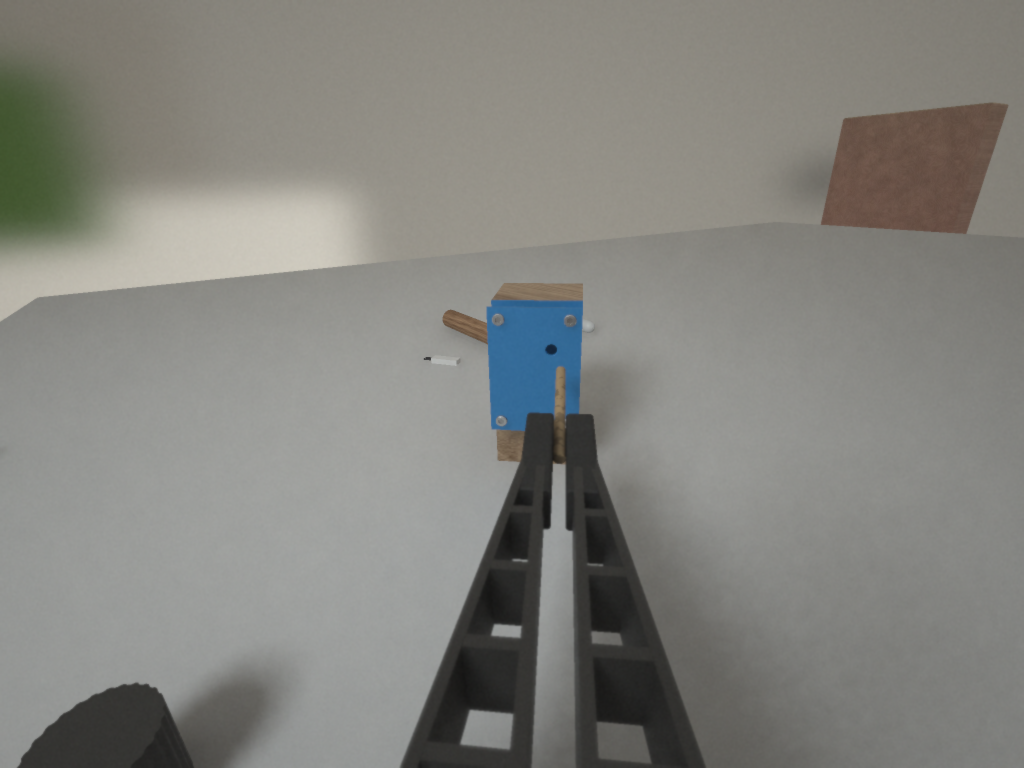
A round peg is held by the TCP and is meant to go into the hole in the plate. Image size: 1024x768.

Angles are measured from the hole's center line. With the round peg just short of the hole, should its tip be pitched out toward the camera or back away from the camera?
Back away from the camera
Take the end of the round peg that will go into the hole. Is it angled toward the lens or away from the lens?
Toward the lens
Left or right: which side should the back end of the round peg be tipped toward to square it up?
Left
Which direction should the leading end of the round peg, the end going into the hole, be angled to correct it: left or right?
right
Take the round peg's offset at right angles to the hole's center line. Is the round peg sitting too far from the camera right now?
Yes
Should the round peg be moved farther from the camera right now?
No
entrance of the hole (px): [551, 350]
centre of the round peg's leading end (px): [560, 370]
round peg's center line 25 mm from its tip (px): [560, 399]
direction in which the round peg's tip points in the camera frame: [0.10, -0.46, 0.88]
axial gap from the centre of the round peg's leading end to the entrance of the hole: 16 mm
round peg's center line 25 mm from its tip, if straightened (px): [558, 394]
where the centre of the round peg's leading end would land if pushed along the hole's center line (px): [562, 357]
